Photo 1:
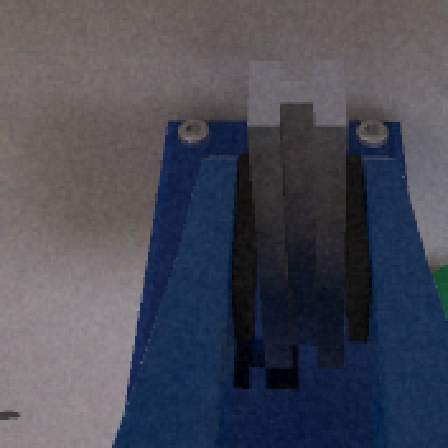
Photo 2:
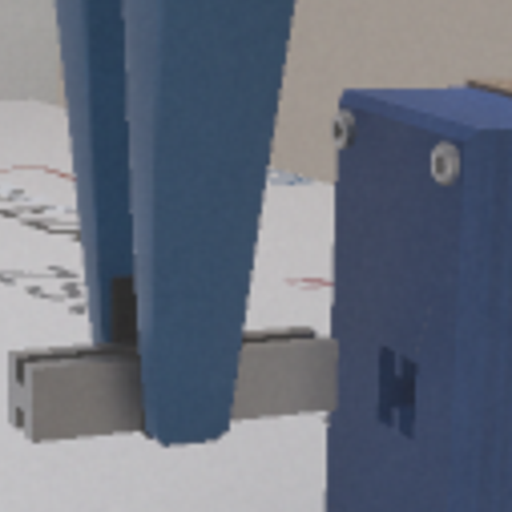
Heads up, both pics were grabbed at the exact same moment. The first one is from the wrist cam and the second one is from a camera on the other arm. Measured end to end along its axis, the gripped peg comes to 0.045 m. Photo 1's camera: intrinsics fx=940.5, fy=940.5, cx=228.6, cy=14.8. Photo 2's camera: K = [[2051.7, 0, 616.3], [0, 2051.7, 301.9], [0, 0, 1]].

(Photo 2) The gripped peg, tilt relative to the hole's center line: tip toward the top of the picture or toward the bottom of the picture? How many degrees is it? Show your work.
Tip at [321, 367]
30 mm back along its center line: [124, 386]
If it were straight, that would be at [123, 385]
The difference has a component of 1.0 px toward the bottom of the picture
At about 7.23 px/mm, that's 1.0 / 7.23 = 0.1 mm
Its tail end leans asin(0.1 / 30) = 0° that way
Answer: 0°
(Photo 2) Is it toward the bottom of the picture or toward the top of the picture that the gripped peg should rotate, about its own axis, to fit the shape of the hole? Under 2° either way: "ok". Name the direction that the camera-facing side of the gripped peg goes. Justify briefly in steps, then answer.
Across its tip, its midline runs from [320, 401] to [322, 333]
Matched to the hole, that would run from [320, 401] to [322, 333]
So it's rolled about 0°
Answer: ok
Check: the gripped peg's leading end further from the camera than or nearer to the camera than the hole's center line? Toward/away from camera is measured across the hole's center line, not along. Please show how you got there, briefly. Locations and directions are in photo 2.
Photo 2: tip at [321, 367], hole at [396, 392]
Photo 1: tip at [304, 334], hole at [258, 351]
Let g be the gap along the axis, d the offset away from photo 2's camera, and s the offset downward in photo 2
s ≈ -4.6 mm
In photo 2 it looks 10.5 mm out along the axis: 0.89 g + 0.45 d = 10.5
In photo 1 it looks 6.3 mm across the axis (right is positive): 0.98 d - 0.21 s = 6.3
Solving: g = 9.0 mm, d = 5.4 mm
Answer: further
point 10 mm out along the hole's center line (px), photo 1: [256, 310]
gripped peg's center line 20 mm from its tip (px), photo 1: [301, 239]
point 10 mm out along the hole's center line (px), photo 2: [334, 398]
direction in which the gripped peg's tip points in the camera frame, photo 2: [0.83, -0.07, 0.56]
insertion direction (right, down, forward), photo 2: [0.84, -0.07, 0.54]
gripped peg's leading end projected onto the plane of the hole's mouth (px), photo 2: [377, 362]
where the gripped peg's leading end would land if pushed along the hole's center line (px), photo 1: [304, 371]
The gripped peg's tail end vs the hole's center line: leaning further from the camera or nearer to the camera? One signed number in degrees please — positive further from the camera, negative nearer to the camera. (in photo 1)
0
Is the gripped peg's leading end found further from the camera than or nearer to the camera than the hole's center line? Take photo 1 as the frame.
nearer
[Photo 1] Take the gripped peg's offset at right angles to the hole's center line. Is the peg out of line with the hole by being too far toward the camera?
Yes
